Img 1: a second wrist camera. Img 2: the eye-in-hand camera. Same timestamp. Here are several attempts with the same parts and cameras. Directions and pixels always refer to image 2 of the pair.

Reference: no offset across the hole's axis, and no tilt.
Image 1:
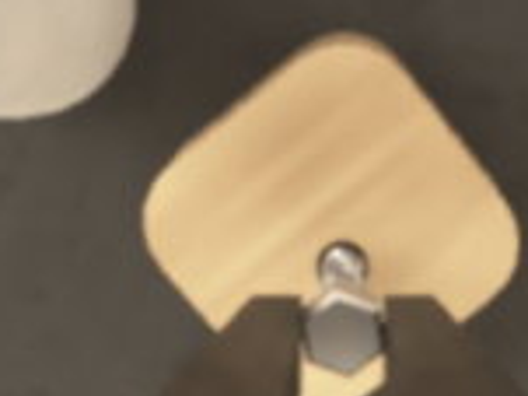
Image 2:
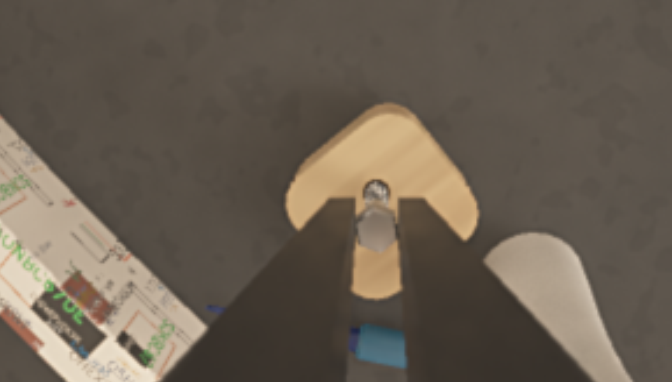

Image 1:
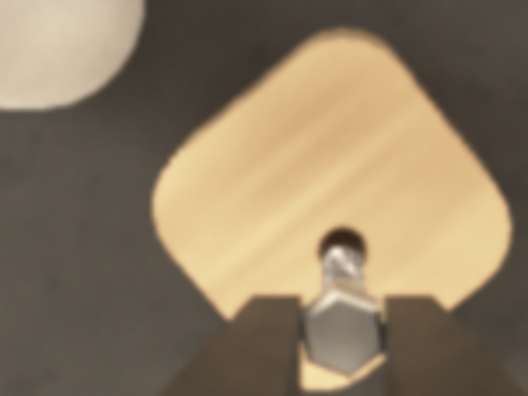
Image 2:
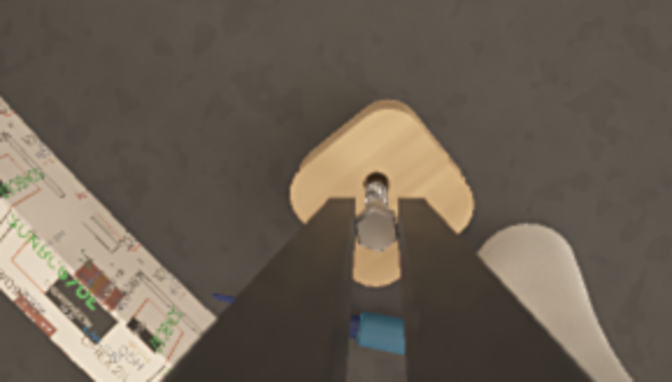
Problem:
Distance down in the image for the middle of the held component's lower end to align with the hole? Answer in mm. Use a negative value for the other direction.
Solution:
0.0
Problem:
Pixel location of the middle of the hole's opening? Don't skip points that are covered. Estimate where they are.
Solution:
(376, 184)
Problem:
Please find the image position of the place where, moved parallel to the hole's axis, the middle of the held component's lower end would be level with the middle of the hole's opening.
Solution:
(376, 184)
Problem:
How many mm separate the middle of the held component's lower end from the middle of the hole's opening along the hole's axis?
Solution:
8.1 mm

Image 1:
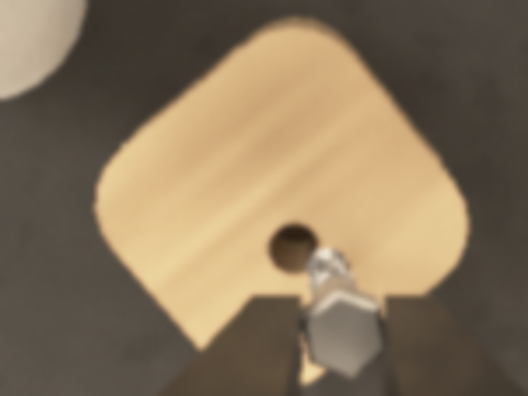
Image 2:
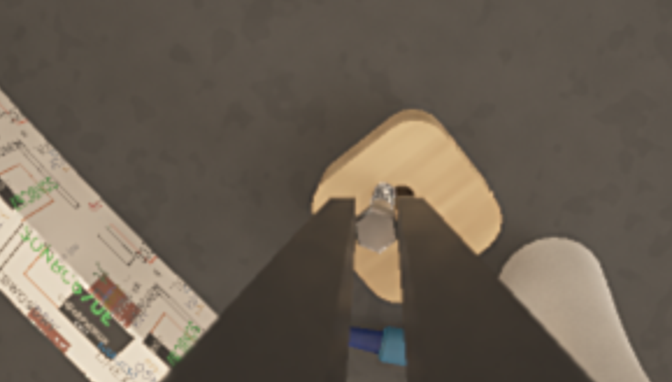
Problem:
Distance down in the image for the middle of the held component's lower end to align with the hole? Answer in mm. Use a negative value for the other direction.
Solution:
1.8
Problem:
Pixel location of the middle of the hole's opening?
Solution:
(401, 198)
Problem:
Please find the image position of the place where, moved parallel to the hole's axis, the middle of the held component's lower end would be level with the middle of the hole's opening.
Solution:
(384, 190)
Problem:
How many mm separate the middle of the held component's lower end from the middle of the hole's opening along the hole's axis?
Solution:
2.2 mm
